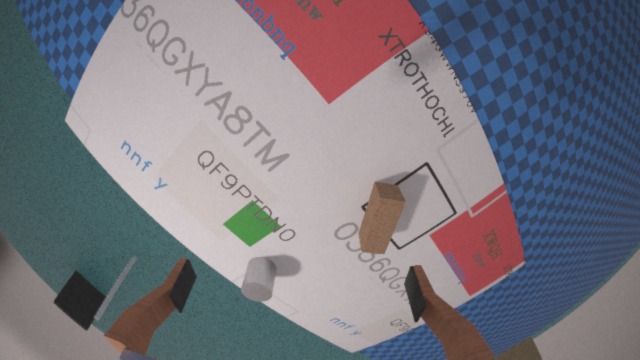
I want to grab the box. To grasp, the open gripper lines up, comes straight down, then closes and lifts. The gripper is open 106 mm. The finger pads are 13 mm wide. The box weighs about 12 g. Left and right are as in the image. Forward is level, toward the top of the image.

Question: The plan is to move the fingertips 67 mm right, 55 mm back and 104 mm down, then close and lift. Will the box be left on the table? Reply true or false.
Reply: true
